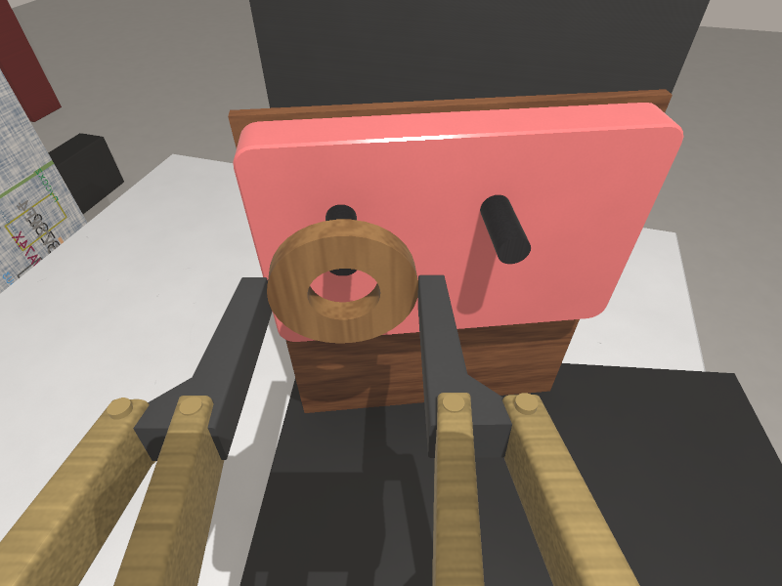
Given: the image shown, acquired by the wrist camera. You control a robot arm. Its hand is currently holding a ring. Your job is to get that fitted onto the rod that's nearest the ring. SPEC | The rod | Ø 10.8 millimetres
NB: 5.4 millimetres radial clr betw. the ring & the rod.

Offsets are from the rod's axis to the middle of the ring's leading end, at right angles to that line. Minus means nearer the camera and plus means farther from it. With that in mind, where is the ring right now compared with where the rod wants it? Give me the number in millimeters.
+1 mm
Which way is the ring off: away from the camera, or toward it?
away
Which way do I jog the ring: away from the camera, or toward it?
toward
